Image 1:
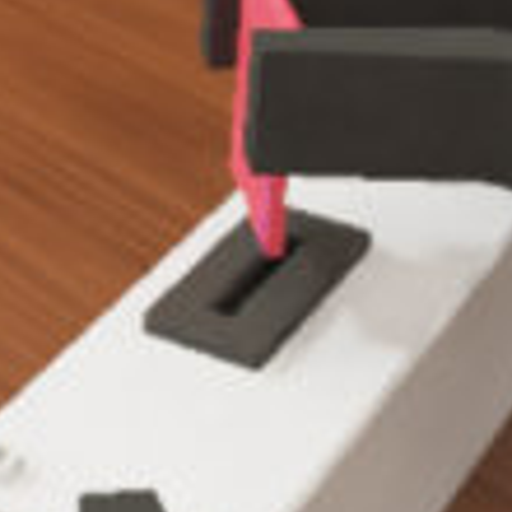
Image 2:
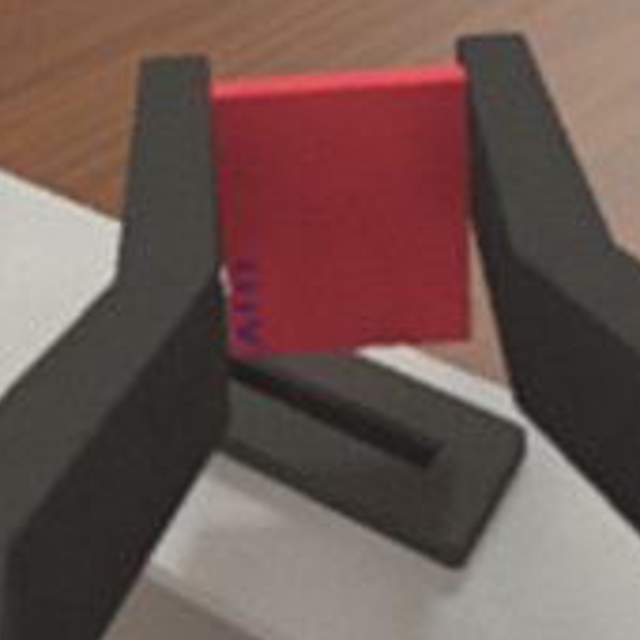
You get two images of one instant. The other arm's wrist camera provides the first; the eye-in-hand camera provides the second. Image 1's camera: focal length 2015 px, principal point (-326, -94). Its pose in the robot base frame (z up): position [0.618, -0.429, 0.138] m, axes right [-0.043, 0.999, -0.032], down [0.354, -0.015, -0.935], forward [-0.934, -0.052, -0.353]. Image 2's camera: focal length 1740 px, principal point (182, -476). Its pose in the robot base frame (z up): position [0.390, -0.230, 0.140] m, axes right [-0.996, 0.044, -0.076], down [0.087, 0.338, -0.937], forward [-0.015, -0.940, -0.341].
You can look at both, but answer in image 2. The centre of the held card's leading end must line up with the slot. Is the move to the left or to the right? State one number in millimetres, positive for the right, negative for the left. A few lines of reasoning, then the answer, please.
Leading end at (351, 343), slot at (322, 405)
Gap along the axis ≈ 7.3 mm
Pushed straight in, it lands at (354, 398)
Its miss has a component of 32.7 px to the right
Scale that way ≈ 9.83 px/mm
Offset = 32.7 / 9.83 = 3.3 mm
Answer: -3.3

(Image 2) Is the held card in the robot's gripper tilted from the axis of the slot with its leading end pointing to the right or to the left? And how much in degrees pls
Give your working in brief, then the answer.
Leading end at (351, 343)
30 mm back along its center line: (338, 97)
If it were straight, that would be at (338, 97)
The difference has a component of 0.0 px to the right
At about 10.57 px/mm, that's 0.0 / 10.57 = 0.0 mm
Its back end leans asin(0.0 / 30) = 0° that way
Answer: 0°

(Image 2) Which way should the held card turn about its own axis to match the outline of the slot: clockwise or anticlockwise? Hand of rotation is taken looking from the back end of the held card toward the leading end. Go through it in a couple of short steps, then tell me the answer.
Across its leading end, its midline runs from (232, 351) to (470, 335)
Matched to the slot, that would run from (250, 299) to (460, 391)
So it's rolled about 35° anticlockwise
Answer: Clockwise

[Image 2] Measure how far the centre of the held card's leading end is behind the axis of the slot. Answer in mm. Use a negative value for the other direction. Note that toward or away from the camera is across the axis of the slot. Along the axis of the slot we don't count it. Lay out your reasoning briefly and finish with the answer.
Image 2: leading end at (351, 343), slot at (322, 405)
Image 1: leading end at (255, 209), slot at (260, 270)
Let g be the gap along the axis, d the offset away from image 2's camera, and s the offset to the right in image 2
s ≈ 3.3 mm
In image 2 it looks 5.5 mm out along the axis: 0.68 g + 0.73 d - 0.01 s = 5.5
In image 1 it looks 7.9 mm out along the axis: 0.86 g - 0.09 d + 0.49 s = 7.9
Solving: g = 7.4 mm, d = 0.7 mm
Answer: 0.7

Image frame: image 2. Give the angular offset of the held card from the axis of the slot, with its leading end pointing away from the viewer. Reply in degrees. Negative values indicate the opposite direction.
0

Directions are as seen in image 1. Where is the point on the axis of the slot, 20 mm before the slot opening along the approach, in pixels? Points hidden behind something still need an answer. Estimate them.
(271, 136)

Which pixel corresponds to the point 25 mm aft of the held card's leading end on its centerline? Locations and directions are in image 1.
(268, 39)

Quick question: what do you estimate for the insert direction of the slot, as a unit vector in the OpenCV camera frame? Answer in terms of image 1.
[0.03, 0.93, 0.35]

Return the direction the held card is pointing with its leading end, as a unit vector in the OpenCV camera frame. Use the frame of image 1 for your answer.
[0.03, 0.93, 0.35]

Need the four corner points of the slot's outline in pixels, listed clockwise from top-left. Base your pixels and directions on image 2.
(227, 349), (438, 446), (426, 467), (213, 367)

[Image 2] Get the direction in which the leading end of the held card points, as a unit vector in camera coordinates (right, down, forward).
[0.08, 0.94, 0.34]

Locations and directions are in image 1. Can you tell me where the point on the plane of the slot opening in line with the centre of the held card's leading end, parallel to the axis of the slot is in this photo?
(251, 257)
